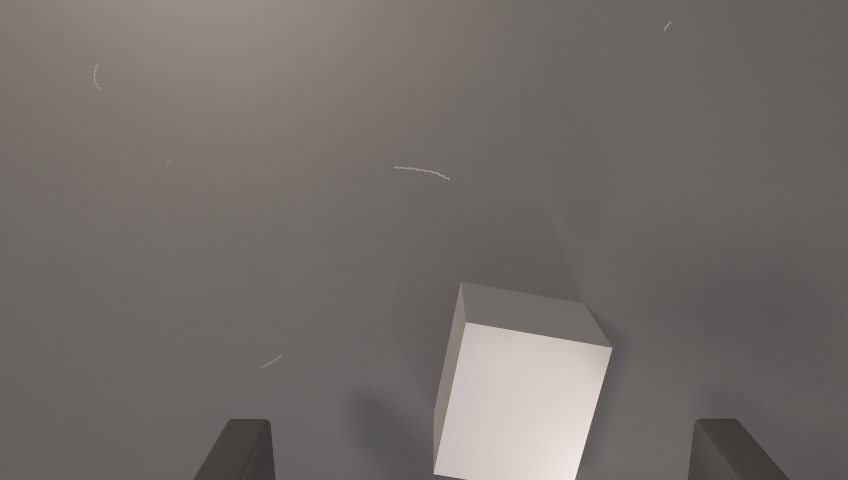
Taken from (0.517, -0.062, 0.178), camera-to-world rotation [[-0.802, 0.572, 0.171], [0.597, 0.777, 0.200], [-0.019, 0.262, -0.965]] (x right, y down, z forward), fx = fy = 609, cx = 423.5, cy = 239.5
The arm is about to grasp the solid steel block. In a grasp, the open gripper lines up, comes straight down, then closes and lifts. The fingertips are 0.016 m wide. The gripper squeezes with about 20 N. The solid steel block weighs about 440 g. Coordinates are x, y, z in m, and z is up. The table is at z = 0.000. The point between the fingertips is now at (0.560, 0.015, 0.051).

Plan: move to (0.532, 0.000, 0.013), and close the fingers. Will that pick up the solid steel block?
No.

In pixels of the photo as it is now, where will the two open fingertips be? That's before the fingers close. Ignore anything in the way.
(350, 286) and (698, 285)

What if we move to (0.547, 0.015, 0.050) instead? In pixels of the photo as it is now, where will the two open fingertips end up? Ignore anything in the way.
(317, 423) and (739, 423)

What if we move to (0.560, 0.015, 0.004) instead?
(313, 365) and (630, 364)

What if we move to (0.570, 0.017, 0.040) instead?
(262, 451) and (645, 451)
